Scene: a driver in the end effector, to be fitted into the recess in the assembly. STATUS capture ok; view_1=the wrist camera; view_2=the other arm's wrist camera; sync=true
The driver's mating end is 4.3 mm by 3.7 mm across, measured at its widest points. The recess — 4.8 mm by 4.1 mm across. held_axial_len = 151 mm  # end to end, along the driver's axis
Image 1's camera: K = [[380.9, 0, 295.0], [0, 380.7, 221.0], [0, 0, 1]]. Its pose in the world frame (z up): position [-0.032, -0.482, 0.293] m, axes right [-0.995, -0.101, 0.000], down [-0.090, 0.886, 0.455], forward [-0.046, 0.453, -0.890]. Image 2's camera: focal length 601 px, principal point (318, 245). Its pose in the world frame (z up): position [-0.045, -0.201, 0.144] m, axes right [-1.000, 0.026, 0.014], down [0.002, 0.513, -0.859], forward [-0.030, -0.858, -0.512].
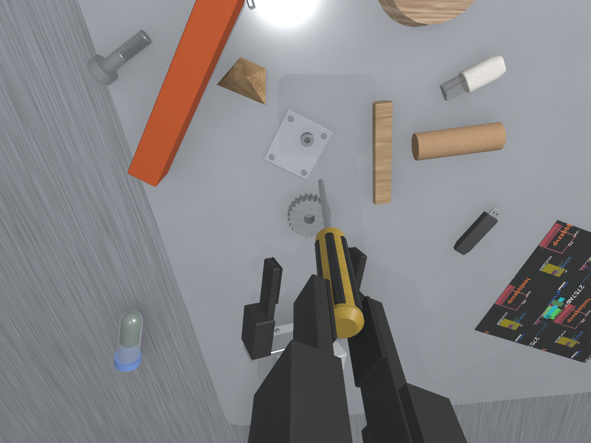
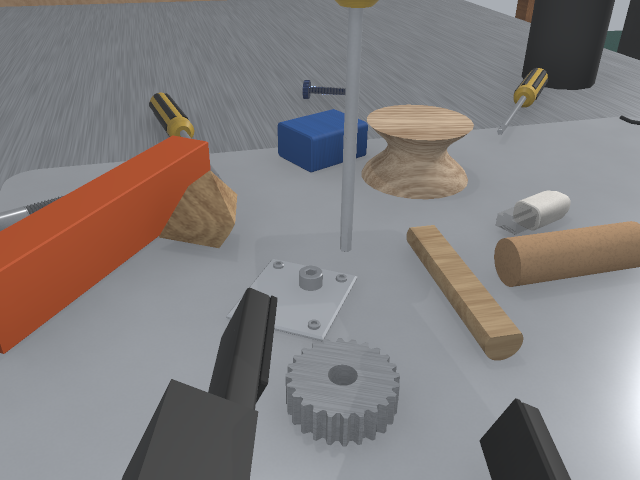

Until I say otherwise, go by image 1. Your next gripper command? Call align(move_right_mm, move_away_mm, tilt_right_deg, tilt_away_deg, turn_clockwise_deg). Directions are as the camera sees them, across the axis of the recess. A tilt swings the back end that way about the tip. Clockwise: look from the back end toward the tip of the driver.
align(-5.8, -24.8, 0, 0, 0)
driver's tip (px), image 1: (320, 181)
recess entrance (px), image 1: (307, 140)
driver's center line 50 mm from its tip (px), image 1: (325, 211)
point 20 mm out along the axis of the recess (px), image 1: (307, 148)
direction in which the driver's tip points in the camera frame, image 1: [0.00, -0.46, 0.89]
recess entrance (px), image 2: (310, 271)
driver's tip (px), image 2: (345, 249)
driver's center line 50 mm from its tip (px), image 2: (351, 113)
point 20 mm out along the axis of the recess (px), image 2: (311, 229)
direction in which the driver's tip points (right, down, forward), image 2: [-0.01, 0.86, 0.52]
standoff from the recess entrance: 24 mm
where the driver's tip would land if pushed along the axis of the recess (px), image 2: (343, 304)
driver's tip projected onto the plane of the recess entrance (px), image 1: (318, 170)
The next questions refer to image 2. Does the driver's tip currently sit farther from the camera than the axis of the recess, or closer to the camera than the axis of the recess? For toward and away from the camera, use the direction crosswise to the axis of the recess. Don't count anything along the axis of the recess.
closer
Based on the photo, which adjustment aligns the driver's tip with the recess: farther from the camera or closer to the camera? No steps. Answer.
farther
